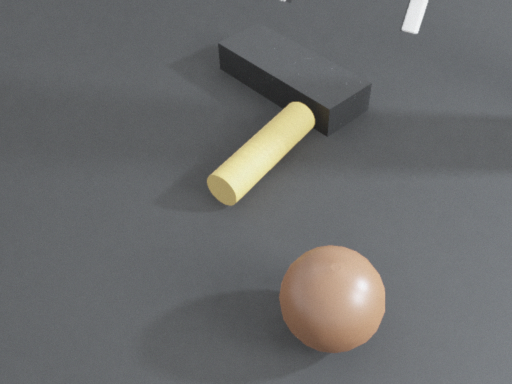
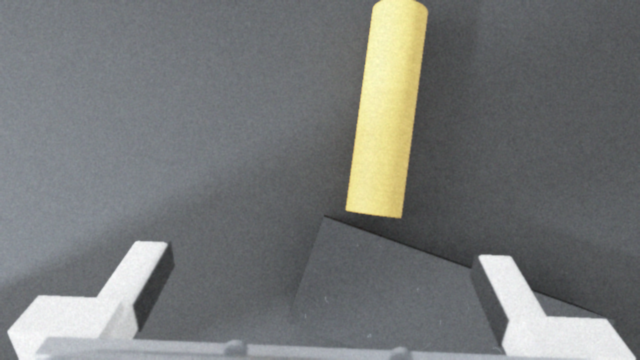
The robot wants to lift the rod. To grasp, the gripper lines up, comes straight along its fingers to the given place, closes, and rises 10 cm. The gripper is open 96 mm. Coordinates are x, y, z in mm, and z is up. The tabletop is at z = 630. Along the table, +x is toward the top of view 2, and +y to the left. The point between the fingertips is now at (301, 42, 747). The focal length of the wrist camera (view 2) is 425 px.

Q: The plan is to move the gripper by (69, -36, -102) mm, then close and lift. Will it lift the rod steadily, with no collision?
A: Yes

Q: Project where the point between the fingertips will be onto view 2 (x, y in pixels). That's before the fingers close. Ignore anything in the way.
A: (385, 111)

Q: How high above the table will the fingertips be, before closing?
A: 15 mm

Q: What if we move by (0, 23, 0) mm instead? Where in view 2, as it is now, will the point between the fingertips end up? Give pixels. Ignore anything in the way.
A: (250, 259)

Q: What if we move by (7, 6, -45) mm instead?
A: (308, 227)

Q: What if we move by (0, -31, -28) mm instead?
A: (402, 249)

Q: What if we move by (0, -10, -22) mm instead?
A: (348, 251)
